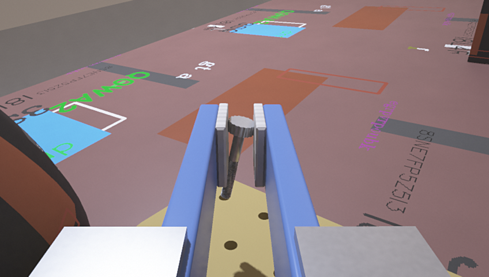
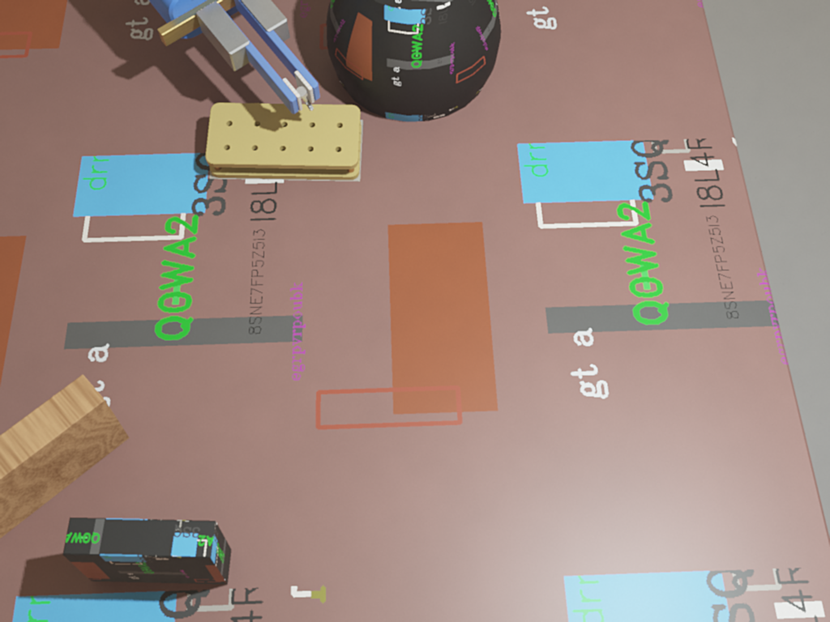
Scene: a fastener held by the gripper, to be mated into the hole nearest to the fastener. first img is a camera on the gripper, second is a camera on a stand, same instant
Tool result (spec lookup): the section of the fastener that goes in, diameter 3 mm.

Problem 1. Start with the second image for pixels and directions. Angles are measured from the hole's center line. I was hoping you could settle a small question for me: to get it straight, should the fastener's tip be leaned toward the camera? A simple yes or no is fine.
Yes

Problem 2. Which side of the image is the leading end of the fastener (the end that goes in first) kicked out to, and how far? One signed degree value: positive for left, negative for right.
-11°

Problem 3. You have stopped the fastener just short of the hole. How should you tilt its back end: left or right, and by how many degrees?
Right, 11°

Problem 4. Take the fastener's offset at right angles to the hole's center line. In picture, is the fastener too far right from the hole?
Yes
